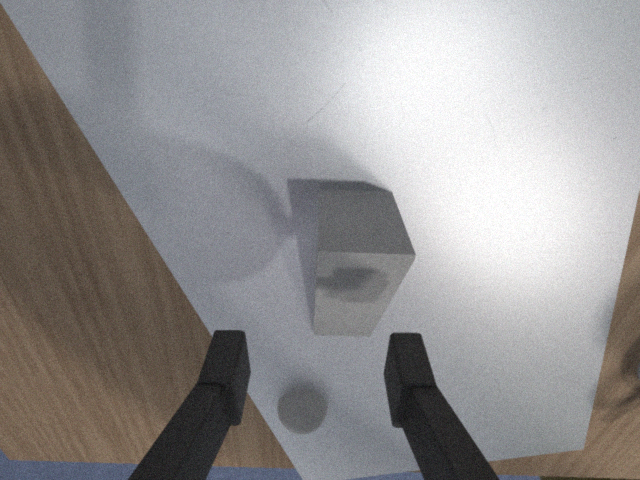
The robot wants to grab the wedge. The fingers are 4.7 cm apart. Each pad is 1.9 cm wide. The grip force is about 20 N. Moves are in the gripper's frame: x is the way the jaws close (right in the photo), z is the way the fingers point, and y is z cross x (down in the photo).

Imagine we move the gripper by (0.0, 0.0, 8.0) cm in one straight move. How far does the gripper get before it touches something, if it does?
About 2.5 cm
